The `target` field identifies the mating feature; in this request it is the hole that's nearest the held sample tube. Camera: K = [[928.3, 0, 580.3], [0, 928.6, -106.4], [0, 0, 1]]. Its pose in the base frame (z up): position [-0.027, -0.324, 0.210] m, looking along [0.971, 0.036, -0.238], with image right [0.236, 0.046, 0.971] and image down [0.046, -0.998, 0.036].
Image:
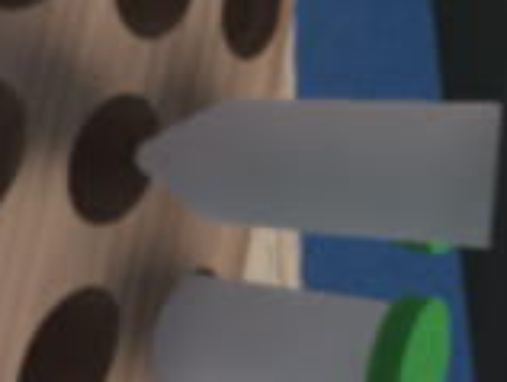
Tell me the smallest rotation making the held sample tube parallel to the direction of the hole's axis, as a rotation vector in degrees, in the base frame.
[5, 8, 0]

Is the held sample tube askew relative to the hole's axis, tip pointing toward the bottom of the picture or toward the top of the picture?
down

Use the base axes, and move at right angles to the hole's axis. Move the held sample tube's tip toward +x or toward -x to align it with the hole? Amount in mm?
2.1 mm +x

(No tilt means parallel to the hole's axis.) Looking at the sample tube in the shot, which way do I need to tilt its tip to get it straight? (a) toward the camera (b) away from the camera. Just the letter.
a

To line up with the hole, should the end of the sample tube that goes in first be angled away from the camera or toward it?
toward

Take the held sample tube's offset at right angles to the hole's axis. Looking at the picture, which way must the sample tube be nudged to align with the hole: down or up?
Down

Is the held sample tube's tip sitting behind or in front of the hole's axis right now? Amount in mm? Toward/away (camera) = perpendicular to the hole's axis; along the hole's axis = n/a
2.6 mm in front

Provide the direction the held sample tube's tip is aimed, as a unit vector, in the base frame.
[0.15, -0.09, -0.98]

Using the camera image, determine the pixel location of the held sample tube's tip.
(148, 155)

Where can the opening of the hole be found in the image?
(116, 158)

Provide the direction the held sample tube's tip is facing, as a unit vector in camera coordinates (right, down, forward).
[-0.93, 0.06, 0.37]

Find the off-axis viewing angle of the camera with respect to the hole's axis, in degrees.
52

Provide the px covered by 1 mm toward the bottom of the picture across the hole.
4.6

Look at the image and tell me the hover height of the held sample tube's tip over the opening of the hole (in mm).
10.0

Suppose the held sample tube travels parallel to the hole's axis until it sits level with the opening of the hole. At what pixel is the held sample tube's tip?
(111, 151)

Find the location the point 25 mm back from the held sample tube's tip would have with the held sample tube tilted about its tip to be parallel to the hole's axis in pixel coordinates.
(245, 167)
